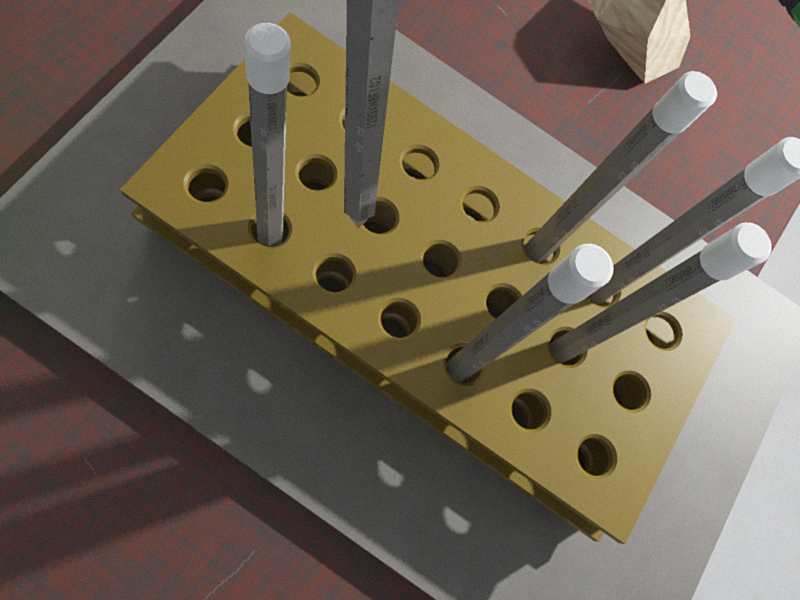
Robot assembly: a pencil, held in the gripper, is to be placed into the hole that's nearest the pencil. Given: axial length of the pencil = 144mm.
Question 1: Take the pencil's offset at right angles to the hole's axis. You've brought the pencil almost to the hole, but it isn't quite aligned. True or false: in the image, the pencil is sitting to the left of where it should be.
False
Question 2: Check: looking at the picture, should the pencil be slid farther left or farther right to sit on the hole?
Farther left
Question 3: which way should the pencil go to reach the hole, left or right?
left
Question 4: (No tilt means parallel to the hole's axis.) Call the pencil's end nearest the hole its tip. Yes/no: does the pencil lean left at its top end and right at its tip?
yes
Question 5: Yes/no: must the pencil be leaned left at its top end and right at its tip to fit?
no
